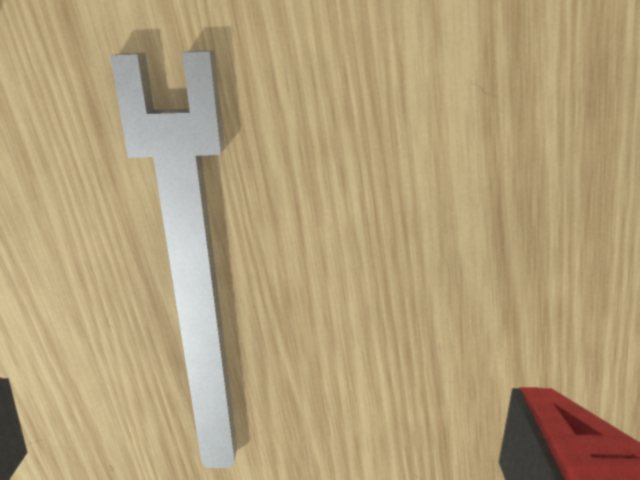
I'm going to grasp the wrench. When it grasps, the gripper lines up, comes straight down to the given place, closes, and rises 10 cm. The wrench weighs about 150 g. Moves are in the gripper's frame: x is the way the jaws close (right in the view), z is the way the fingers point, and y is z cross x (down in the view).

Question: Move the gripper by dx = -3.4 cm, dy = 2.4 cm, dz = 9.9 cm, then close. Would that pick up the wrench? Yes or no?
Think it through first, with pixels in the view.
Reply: Open fingertips: (82, 272) and (312, 276)
Their height above the table: 0.5 cm
Way in: clear.
The fingers overlap it by 0.3 cm from their tips.
Width at the pads: 1.3 cm
Once gripped, the pads press on it head-on.
Weight: about 150 g
Center of mass: (193, 270), 0.1 cm horizontally from the middle of where it's gripped
The pads can hold that.
Answer: Yes

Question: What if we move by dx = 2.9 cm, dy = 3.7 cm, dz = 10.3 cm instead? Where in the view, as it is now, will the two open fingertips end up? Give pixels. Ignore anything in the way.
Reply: (266, 303) and (487, 307)
